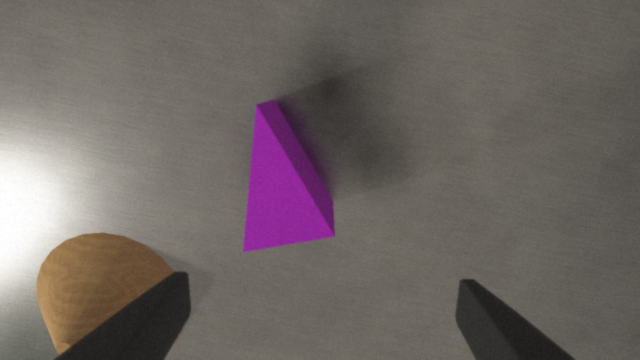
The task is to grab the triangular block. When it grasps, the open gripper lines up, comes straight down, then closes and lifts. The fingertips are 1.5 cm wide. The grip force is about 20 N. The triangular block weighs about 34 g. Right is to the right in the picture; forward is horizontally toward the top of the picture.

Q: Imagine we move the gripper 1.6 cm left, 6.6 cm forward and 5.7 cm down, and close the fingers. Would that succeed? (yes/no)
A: no

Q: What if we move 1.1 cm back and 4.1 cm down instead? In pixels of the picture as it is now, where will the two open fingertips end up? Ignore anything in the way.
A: (228, 259) and (420, 264)
